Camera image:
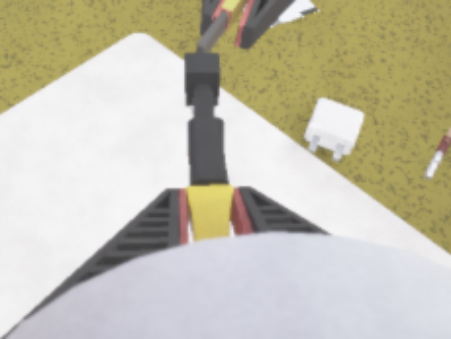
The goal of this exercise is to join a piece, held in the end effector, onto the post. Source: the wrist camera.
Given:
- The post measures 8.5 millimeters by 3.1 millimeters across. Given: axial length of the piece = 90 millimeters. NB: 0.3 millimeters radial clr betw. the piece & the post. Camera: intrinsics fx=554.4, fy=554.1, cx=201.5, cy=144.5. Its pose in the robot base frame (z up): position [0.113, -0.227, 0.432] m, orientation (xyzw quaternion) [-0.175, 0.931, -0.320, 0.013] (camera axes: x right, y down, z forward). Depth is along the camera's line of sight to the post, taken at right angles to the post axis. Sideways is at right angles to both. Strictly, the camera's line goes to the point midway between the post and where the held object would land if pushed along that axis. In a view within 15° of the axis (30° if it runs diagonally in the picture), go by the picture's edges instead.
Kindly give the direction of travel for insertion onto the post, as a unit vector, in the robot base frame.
[-0.09, -0.99, -0.06]

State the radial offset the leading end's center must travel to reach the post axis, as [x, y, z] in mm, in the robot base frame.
[4.4, -0.4, 0.1]

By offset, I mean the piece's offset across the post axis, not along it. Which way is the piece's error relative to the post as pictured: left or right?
Right

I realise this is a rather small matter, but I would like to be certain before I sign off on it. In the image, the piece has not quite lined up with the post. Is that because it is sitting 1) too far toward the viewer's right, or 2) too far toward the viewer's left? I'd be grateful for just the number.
1

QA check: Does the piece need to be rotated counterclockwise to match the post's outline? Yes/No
No

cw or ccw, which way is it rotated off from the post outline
ccw

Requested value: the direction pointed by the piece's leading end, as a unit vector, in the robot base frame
[0.37, -0.93, 0.00]

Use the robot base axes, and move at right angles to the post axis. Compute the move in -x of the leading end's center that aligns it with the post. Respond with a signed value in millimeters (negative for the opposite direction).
-4.4

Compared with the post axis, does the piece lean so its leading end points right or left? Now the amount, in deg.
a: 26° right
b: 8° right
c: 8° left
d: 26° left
d

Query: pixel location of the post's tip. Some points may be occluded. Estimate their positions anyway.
(198,54)

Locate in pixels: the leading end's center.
(201,69)

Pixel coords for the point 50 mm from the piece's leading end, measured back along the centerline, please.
(207,182)

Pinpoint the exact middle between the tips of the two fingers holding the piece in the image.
(208,204)

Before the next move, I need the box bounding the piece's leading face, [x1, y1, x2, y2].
[184, 51, 219, 86]

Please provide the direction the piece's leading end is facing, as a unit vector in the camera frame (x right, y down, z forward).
[-0.04, -0.80, 0.60]

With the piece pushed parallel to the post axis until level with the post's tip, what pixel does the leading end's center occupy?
(209,58)

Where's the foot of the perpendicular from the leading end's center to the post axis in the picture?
(190,65)
